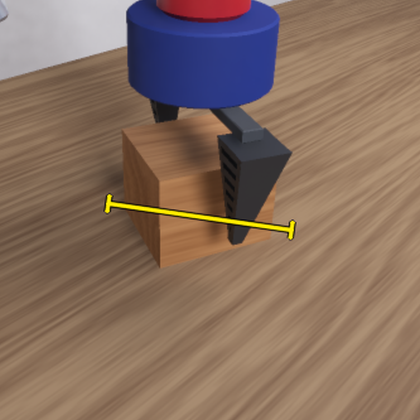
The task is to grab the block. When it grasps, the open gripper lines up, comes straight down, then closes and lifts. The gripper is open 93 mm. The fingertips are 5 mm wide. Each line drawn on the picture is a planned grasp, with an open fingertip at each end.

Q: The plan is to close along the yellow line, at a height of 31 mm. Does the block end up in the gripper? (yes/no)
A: no
